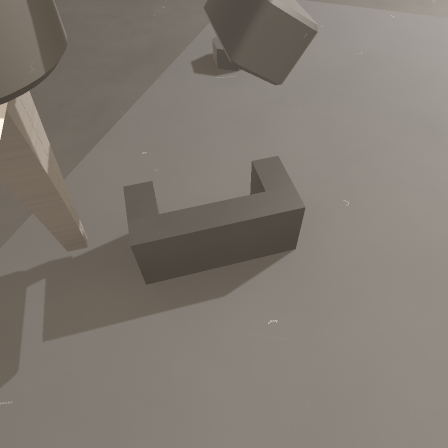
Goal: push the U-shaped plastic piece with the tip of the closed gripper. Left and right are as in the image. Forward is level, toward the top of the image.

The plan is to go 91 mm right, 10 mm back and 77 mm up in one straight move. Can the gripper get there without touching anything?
No.
